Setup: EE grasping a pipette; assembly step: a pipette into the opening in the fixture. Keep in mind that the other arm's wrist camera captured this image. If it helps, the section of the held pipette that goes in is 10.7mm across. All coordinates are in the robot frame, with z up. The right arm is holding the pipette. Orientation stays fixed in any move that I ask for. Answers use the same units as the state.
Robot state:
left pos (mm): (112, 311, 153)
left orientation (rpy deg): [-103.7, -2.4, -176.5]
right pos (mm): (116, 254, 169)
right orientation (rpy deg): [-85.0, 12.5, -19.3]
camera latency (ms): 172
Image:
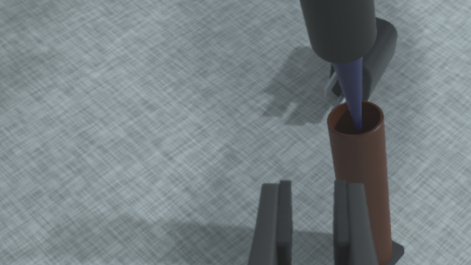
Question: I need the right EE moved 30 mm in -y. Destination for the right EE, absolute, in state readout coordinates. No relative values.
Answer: (116, 224, 169)
